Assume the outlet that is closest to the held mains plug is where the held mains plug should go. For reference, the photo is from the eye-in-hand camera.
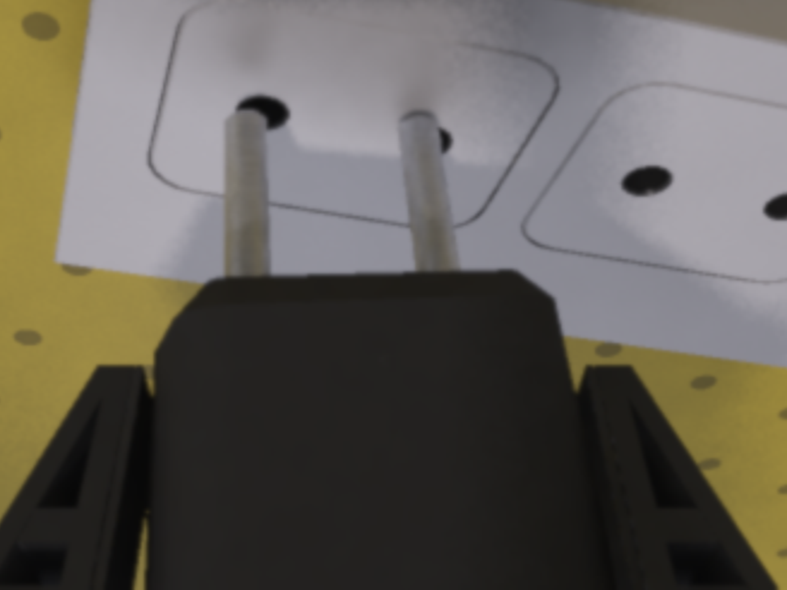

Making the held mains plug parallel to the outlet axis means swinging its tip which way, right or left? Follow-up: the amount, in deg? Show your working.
Tip at [333, 119]
30 mm back along its center line: [361, 457]
If it were straight, that would be at [328, 432]
The difference has a component of 33.8 px right
At about 12.25 px/mm, that's 33.8 / 12.25 = 2.8 mm
Its back end leans asin(2.8 / 30) = 5° that way, so its tip points left
=> 5° right

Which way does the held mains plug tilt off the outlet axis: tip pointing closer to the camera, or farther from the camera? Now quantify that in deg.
16° closer

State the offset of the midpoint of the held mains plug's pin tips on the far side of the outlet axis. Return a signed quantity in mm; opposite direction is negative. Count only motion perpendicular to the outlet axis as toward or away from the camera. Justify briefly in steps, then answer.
Tip at [333, 119], outlet at [345, 128]
Gap along the axis ≈ 2.3 mm
Pushed straight in, it lands at [333, 101]
Its miss has a component of 26.5 px closer to the camera
Scale that way ≈ 5.89 px/mm
Offset = 26.5 / 5.89 = 4.5 mm
=> -4.5

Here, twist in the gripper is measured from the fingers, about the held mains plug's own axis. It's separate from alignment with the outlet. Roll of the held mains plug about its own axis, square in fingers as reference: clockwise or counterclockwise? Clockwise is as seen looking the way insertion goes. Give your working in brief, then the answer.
Across its tip, its midline runs from [224, 116] to [434, 121]
Square in the fingers, that would run from [223, 128] to [440, 109]
So it's rolled about 16° clockwise
=> clockwise

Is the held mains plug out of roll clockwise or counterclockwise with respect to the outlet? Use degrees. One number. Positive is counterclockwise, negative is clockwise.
0

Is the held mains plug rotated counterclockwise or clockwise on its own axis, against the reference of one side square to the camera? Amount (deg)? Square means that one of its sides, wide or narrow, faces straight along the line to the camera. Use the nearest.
17° clockwise

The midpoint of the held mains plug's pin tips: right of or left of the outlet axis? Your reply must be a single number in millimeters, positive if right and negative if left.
-1.4

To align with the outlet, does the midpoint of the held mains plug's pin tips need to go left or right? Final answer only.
right
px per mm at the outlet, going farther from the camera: 5.7
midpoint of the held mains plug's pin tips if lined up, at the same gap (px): [345, 145]
